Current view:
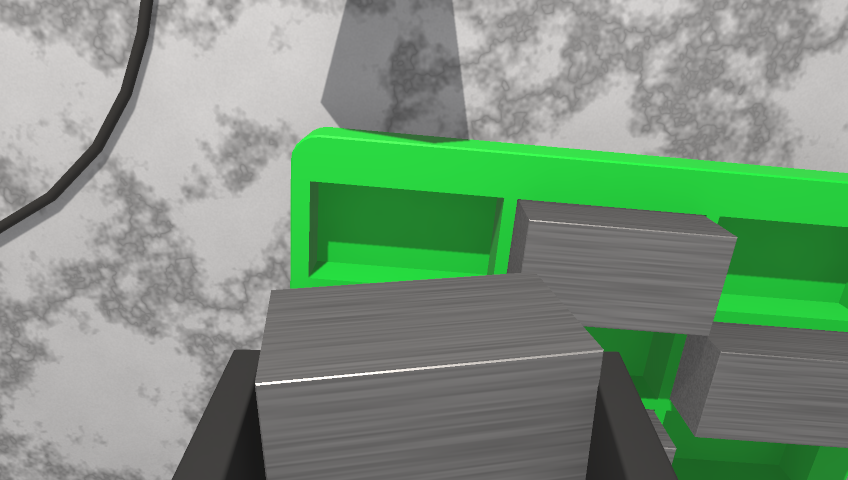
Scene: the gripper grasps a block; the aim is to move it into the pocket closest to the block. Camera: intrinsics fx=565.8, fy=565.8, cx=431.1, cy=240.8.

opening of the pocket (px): (403, 238)
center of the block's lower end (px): (408, 341)
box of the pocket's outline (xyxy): [308, 181, 504, 292]
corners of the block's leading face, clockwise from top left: (271, 289), (534, 271), (525, 386), (283, 412)
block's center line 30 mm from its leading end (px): (436, 436)
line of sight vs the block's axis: 32°
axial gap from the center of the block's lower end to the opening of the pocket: 48 mm
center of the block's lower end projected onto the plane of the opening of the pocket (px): (414, 257)
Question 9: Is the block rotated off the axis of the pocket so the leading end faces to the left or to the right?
left
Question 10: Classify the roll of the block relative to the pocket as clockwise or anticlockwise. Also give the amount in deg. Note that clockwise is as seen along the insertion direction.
anticlockwise, 5°
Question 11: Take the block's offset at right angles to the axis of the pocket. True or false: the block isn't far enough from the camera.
False
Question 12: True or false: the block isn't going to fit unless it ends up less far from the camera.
True
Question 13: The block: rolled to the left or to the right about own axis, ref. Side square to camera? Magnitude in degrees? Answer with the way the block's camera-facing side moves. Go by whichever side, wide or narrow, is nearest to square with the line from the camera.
right, 14°
